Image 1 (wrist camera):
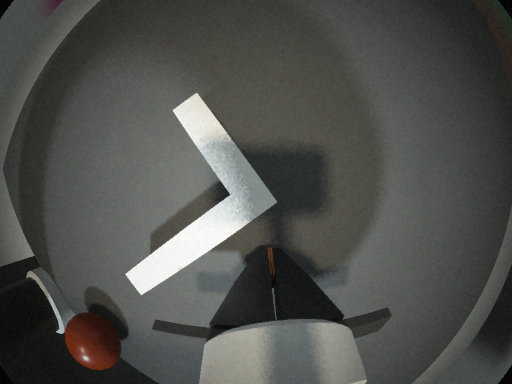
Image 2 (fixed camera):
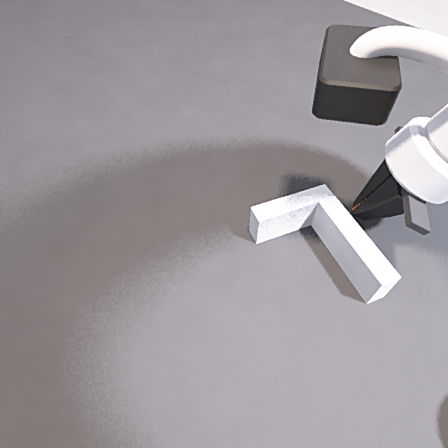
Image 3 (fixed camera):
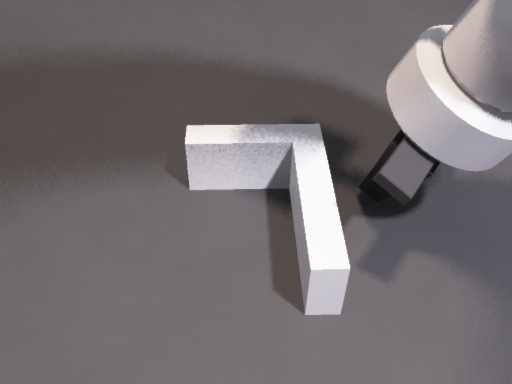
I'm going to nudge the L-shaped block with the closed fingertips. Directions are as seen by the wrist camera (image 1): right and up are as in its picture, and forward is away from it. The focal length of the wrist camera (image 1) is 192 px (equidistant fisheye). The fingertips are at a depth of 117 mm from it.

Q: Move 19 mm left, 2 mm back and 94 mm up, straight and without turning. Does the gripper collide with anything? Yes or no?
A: Yes

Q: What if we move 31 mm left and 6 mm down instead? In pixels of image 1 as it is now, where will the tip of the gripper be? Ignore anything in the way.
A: [220, 262]
